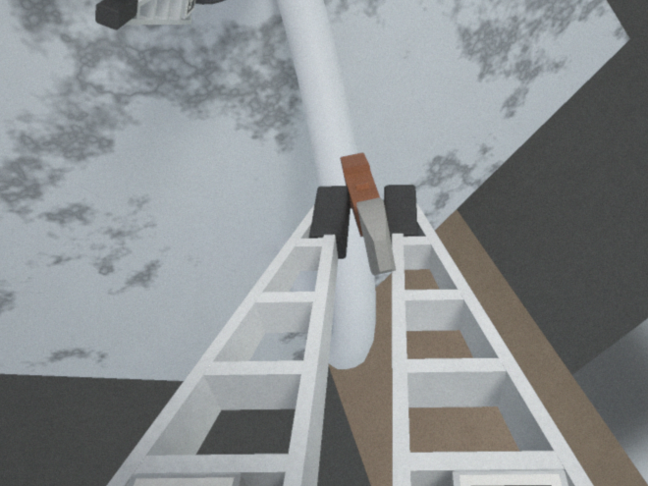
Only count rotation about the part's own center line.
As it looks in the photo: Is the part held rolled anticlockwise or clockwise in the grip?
anticlockwise

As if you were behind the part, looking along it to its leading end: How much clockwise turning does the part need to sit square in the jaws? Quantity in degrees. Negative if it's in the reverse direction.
9
